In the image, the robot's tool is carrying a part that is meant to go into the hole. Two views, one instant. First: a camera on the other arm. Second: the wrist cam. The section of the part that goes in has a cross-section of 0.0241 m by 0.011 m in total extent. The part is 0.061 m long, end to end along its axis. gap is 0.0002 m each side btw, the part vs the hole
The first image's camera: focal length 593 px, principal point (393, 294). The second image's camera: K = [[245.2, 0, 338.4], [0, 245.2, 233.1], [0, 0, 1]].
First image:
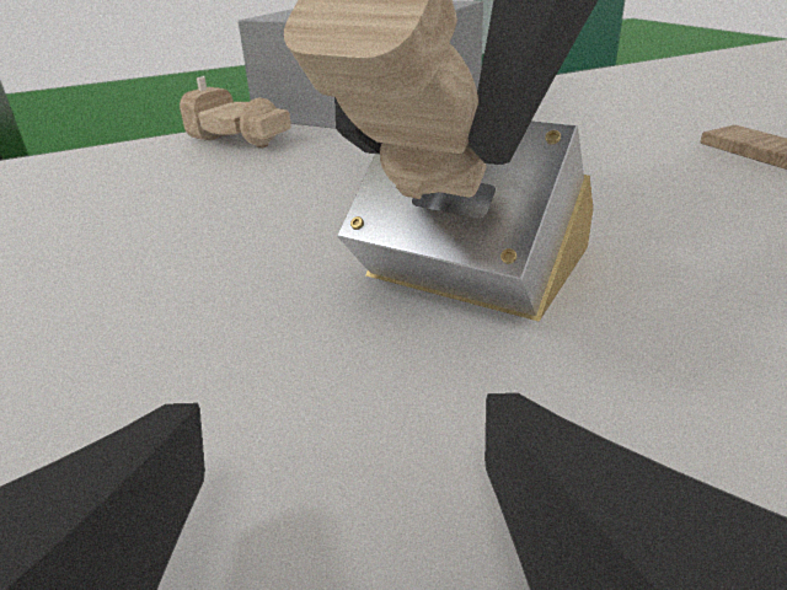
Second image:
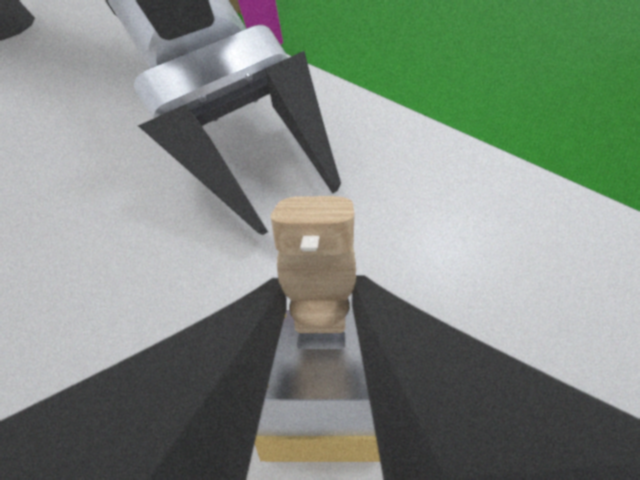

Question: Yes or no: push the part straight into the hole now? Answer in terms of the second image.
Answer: Yes. It's lined up and straight, so push it straight in.
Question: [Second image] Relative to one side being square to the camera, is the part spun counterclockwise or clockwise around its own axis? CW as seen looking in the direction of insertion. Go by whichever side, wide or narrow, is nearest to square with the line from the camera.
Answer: Clockwise
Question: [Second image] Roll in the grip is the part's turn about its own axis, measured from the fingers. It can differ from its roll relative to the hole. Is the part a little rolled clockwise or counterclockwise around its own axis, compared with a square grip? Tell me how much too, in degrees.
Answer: Clockwise, 3 degrees
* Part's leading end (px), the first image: (442, 175)
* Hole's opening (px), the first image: (452, 195)
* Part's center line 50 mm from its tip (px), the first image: (380, 43)
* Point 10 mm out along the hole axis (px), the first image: (443, 177)
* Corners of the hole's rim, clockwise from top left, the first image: (423, 173), (497, 185), (484, 219), (409, 205)
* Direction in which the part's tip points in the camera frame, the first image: [0.34, 0.38, 0.86]
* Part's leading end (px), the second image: (320, 324)
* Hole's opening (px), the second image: (321, 339)
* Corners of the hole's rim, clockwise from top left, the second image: (299, 330), (345, 330), (345, 349), (295, 349)
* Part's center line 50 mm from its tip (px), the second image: (315, 234)
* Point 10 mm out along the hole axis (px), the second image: (320, 325)
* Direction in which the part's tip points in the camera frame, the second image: [0.01, 0.89, 0.46]
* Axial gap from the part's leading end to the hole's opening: 10.7 mm
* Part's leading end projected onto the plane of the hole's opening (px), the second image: (321, 339)
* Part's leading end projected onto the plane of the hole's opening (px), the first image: (452, 195)
